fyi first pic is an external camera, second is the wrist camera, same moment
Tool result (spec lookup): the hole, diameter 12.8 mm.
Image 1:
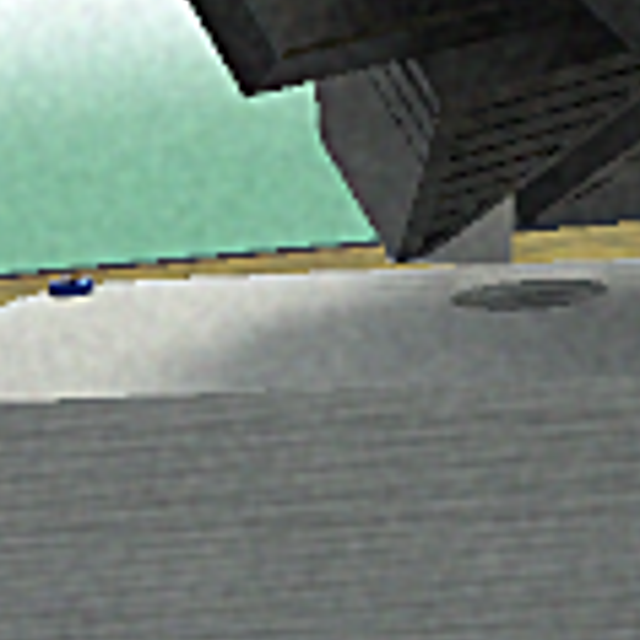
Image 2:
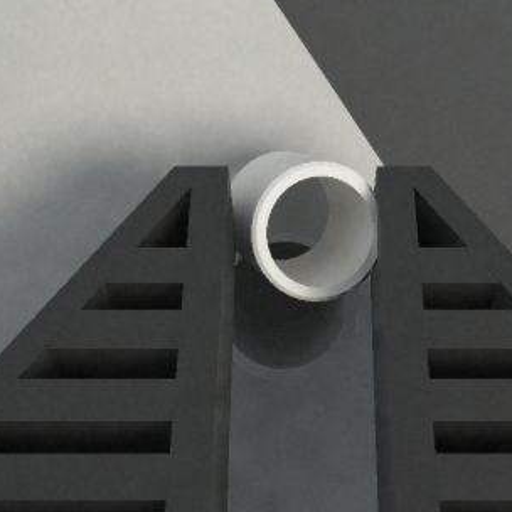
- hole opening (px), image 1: (530, 294)
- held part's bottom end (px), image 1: (448, 263)
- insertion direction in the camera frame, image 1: [0.07, 0.99, 0.10]
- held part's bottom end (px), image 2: (282, 211)
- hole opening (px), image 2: (284, 307)
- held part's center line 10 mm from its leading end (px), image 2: (305, 223)
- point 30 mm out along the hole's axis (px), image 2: (295, 400)
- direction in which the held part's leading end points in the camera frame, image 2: [-0.23, 0.08, 0.97]
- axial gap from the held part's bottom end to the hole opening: 2 mm
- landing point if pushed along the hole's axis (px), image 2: (282, 208)
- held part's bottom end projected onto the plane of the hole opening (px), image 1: (450, 287)
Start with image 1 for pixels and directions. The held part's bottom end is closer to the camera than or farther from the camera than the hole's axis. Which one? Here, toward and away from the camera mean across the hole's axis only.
farther
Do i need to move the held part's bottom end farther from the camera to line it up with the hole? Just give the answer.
no
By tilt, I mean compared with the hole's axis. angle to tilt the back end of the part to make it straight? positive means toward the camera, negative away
+9°
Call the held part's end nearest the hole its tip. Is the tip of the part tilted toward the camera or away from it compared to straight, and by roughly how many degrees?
Toward the camera, 9°
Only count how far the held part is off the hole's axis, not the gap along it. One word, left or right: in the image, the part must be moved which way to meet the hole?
right
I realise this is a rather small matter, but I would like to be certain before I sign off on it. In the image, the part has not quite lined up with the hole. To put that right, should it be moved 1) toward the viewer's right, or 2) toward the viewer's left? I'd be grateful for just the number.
1
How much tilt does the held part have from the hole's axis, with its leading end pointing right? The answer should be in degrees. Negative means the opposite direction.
-6
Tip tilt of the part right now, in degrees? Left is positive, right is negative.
+6°
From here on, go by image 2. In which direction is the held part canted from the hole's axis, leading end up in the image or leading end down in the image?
down
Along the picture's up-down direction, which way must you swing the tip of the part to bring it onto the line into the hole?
Upward
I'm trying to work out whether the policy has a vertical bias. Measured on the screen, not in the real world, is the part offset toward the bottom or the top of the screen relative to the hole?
Top
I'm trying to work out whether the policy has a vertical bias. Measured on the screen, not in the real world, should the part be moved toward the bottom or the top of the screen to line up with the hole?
Bottom
